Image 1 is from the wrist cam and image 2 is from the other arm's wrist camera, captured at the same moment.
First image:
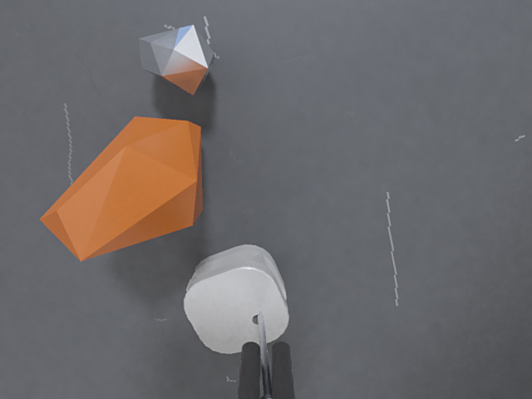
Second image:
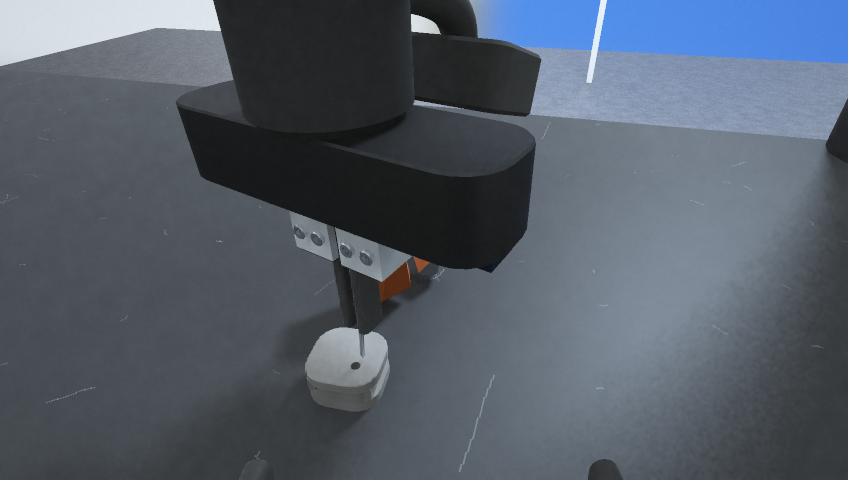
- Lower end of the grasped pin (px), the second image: x=363, y=358
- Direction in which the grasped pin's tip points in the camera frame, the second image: [-0.04, 0.80, 0.60]
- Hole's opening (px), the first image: x=258, y=319
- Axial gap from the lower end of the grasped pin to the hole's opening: 1 mm
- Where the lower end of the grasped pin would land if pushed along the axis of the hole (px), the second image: x=363, y=360
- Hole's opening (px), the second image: x=355, y=365
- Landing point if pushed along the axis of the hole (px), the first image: x=260, y=309
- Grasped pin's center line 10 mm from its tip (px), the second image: x=361, y=342
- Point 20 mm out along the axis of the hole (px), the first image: x=257, y=371
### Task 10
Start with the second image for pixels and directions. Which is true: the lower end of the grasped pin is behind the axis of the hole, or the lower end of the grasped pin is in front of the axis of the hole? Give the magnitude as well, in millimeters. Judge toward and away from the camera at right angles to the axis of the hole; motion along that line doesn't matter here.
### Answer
2 mm behind
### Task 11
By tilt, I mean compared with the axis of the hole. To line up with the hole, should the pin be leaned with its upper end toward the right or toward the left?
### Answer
Its upper end should be leaned toward the left.
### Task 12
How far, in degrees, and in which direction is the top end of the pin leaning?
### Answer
2° to the right
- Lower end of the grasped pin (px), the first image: x=260, y=310
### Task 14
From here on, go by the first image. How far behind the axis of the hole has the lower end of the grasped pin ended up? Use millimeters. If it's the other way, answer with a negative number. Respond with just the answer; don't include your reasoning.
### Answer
-4
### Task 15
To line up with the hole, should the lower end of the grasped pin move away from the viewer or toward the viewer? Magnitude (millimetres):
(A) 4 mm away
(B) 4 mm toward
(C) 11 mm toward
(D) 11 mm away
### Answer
A
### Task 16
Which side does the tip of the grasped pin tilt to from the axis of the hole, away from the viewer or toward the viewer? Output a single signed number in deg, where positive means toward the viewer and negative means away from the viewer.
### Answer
0
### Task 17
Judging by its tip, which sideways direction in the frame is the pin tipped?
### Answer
Left
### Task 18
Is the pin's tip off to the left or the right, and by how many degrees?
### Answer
The left, 3°
